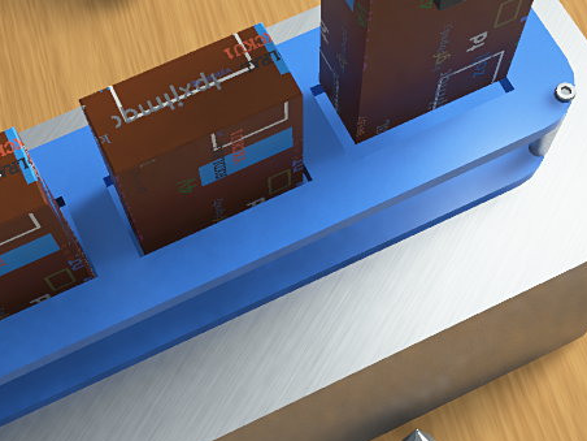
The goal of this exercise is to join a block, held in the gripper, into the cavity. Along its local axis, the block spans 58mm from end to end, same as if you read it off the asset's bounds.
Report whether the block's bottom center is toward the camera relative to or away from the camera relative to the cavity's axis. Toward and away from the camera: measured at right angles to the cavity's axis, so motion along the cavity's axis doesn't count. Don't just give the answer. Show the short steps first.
Bottom at (412, 80), cavity at (411, 88)
Gap along the axis ≈ 1.1 mm
Pushed straight in, it lands at (411, 83)
Its miss has a component of 5.2 px away from the camera
Scale that way ≈ 3.81 px/mm
Offset = 5.2 / 3.81 = 1.4 mm
Answer: away

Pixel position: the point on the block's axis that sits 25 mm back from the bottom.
(425, 10)

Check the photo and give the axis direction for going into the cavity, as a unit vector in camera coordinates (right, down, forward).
[0.02, 0.33, 0.94]

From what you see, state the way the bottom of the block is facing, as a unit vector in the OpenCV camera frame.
[0.03, 0.33, 0.94]

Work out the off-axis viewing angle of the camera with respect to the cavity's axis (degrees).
33°
